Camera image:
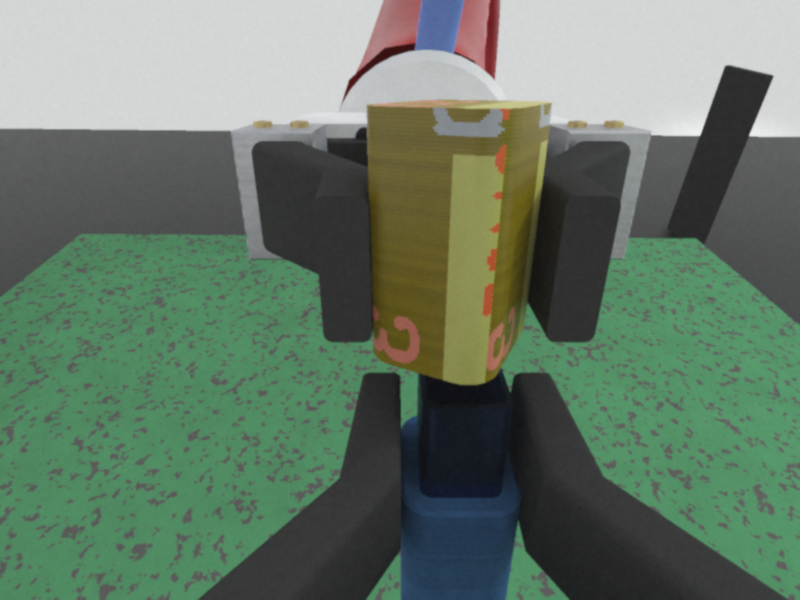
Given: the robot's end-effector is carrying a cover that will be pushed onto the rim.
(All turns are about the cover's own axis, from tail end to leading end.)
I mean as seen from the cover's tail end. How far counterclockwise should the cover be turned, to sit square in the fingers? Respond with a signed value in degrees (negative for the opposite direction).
27.4
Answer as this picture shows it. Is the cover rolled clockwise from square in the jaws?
yes
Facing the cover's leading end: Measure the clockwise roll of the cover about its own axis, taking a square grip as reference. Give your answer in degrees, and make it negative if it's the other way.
-27.4
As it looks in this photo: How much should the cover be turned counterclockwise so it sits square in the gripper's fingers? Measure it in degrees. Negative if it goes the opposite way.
27.4
